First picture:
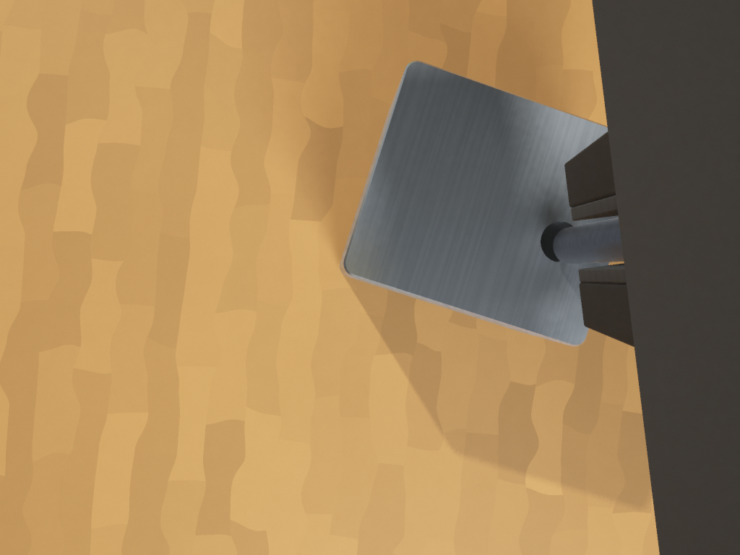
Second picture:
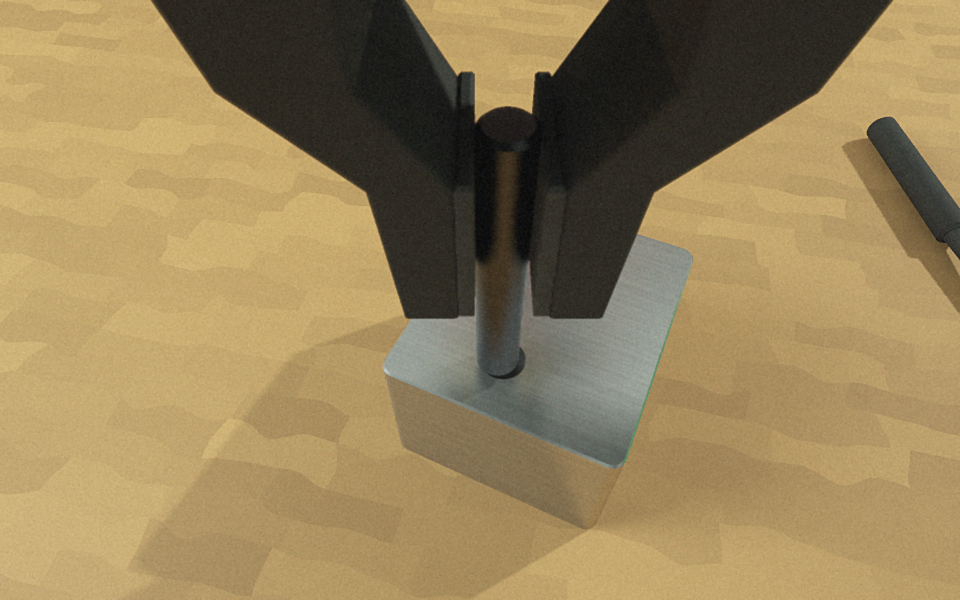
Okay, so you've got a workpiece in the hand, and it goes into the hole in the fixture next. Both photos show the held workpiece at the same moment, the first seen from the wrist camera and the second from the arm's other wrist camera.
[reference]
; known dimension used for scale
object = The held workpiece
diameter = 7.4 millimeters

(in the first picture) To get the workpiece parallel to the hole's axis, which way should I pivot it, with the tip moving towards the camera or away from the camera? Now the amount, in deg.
Away, 3°

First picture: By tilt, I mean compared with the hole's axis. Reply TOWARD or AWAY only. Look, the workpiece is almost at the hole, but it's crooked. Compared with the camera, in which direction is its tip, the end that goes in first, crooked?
TOWARD

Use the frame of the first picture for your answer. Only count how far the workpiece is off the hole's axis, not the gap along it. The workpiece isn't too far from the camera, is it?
Yes, it is.

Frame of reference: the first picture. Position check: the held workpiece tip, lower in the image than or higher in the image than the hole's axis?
Lower
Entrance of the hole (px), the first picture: x=560, y=241
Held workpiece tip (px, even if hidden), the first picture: x=569, y=246
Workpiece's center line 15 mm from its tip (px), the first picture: x=607, y=241
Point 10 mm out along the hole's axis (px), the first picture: x=581, y=238
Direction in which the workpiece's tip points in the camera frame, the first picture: [-0.12, 0.01, 0.99]
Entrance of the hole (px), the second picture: x=502, y=359
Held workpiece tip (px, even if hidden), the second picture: x=497, y=358
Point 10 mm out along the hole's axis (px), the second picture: x=504, y=327
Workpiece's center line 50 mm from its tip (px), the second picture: x=508, y=132
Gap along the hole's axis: 1.7 mm
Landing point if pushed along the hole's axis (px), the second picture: x=497, y=363
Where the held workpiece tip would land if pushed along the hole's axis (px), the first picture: x=565, y=246
